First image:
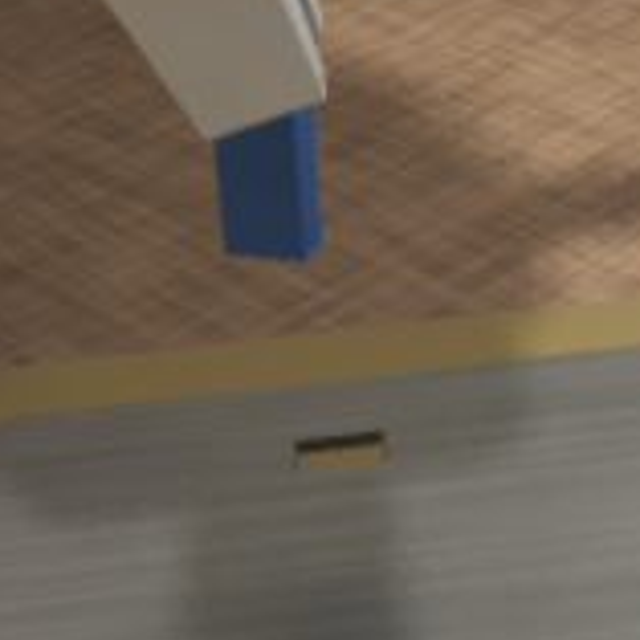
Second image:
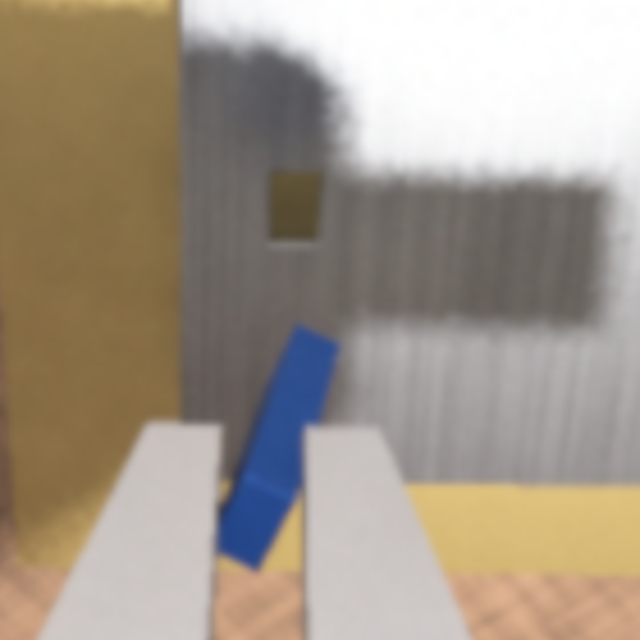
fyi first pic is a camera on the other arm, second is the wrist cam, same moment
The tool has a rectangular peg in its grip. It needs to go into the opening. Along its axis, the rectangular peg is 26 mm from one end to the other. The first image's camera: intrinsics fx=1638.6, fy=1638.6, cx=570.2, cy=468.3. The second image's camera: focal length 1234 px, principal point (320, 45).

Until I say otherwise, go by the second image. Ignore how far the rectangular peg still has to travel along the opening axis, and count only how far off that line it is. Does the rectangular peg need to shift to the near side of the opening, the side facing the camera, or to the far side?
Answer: near
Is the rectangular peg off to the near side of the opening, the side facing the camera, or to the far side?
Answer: far
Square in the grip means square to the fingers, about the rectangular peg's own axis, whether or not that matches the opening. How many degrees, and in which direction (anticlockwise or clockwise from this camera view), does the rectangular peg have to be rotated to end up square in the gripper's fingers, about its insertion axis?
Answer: 21°, anticlockwise
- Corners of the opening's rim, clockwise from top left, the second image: (271, 172), (321, 173), (318, 244), (269, 243)
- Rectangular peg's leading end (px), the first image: (274, 251)
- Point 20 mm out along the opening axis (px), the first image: (315, 305)
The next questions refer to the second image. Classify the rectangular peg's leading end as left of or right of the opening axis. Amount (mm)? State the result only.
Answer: 0.6 mm right
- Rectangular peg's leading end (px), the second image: (302, 365)
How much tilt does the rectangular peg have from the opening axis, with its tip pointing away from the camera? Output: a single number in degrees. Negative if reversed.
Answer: 5
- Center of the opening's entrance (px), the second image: (295, 208)
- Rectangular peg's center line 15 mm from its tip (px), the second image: (274, 451)
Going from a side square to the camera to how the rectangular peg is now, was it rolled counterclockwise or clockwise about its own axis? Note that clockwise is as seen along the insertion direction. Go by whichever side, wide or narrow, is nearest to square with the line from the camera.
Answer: Clockwise
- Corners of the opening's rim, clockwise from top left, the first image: (295, 438), (381, 428), (384, 461), (295, 472)
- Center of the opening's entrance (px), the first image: (339, 449)
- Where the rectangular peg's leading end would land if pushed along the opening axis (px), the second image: (300, 231)
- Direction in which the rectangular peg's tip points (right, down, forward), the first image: [0.00, 0.88, 0.47]
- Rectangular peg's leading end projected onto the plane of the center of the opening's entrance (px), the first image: (311, 457)
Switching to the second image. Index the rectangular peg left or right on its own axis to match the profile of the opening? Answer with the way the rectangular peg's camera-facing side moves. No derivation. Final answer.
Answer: Left
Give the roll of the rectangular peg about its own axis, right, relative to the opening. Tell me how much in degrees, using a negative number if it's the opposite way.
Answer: 21
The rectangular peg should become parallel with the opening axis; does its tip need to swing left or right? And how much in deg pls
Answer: 10 degrees left
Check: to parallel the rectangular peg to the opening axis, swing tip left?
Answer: Yes
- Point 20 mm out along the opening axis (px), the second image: (296, 298)
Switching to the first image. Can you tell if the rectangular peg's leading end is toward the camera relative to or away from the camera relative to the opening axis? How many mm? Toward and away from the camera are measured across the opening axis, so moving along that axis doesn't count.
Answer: 0.5 mm toward
